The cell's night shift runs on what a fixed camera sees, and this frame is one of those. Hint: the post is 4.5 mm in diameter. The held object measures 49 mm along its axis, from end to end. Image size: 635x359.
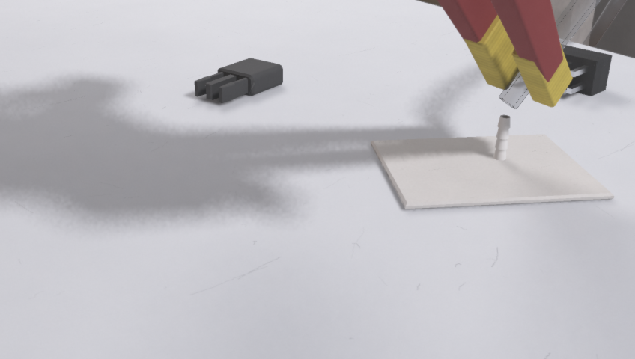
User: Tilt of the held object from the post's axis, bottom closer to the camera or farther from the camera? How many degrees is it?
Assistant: 12° closer
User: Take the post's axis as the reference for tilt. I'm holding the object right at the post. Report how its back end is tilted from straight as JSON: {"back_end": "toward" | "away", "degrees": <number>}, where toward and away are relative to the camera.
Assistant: {"back_end": "away", "degrees": 12}
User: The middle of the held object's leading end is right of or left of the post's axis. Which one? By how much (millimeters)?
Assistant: 0.2 mm right
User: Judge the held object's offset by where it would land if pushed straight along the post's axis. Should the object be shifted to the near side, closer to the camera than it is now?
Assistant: Yes
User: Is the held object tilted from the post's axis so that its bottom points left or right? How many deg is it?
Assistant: 30° left
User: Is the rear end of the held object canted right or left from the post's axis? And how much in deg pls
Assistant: 30° right
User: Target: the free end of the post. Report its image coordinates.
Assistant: (505, 116)
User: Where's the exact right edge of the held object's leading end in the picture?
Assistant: (516, 109)
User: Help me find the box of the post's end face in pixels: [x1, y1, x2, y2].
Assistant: [500, 114, 510, 118]
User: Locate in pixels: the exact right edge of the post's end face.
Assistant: (510, 117)
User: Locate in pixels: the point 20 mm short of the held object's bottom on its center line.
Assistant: (543, 56)
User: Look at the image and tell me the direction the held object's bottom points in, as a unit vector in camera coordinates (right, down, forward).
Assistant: [-0.54, 0.78, 0.31]
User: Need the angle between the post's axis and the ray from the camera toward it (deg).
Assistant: 71
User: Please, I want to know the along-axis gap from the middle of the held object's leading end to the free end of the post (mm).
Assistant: 3.8
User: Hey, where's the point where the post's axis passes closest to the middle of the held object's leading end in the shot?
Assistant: (506, 106)
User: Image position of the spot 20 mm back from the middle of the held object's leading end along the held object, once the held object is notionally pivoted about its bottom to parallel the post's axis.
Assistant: (514, 48)
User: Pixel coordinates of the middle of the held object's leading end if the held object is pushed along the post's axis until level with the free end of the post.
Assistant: (506, 113)
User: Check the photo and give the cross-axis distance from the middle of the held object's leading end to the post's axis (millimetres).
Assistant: 3.5
